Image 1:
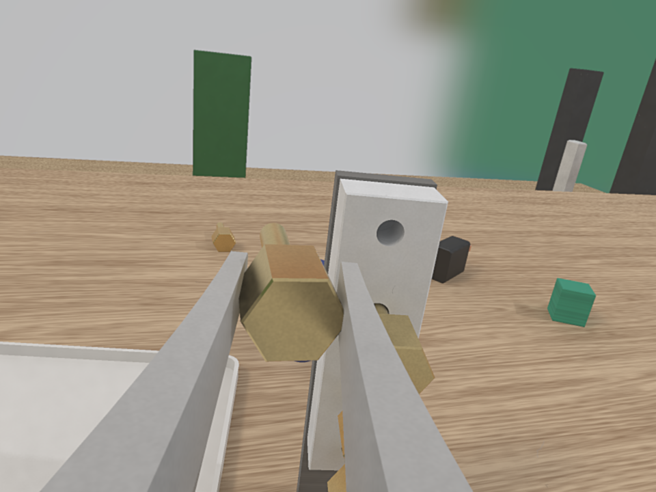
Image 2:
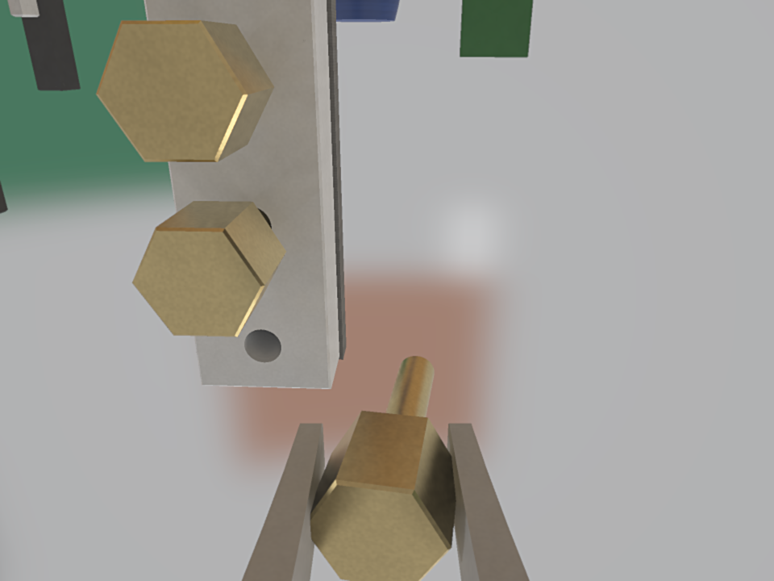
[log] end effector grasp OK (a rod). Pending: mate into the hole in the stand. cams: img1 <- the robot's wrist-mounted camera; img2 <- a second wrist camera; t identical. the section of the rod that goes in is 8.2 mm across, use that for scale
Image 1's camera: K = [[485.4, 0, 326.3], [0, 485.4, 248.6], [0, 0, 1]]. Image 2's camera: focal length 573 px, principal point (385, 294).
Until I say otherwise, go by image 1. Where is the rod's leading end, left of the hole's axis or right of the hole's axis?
Left
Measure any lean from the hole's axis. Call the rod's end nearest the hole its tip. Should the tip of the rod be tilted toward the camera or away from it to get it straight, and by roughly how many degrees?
Away from the camera, 2.5°
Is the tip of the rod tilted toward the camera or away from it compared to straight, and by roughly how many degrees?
Toward the camera, 2.5°
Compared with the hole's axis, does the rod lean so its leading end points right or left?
Left
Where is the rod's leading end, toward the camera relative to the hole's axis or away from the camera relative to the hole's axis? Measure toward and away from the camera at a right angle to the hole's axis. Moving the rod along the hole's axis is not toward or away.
Toward
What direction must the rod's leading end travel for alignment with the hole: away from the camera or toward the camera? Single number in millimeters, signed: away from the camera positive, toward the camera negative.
12.9
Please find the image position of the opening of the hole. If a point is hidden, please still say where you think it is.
(390, 233)
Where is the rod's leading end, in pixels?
(272, 235)
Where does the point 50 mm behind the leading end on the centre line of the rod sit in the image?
(296, 321)
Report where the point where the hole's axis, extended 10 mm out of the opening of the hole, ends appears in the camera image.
(396, 244)
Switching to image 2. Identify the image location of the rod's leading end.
(416, 370)
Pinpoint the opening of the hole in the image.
(262, 346)
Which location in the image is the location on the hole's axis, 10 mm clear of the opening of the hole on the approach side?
(252, 366)
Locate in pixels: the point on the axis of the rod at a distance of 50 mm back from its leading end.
(375, 536)
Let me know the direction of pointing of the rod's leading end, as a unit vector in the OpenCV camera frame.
[0.18, -0.39, 0.90]
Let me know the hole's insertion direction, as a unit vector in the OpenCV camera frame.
[0.05, -0.40, 0.92]
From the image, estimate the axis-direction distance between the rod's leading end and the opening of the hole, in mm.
10.0 mm
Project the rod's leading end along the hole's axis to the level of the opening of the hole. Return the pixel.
(416, 349)
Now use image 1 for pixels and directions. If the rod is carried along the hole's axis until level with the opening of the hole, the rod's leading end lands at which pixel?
(273, 223)
